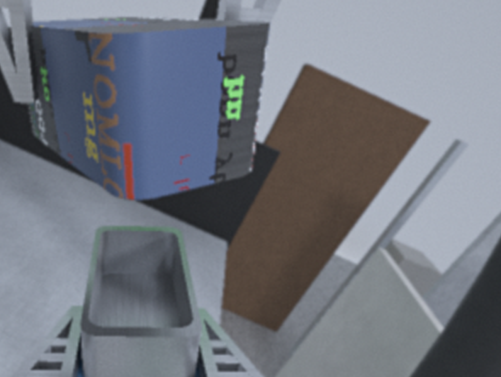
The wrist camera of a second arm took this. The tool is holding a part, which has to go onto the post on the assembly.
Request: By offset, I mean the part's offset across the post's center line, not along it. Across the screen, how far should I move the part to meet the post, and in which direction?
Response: 4 mm to the right

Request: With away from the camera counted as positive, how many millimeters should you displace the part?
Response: -5 mm

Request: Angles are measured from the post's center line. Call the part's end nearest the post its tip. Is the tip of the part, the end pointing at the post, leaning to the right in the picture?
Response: Yes

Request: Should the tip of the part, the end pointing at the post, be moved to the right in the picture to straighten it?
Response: No

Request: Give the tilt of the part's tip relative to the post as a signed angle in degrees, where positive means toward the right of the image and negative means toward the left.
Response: +4°
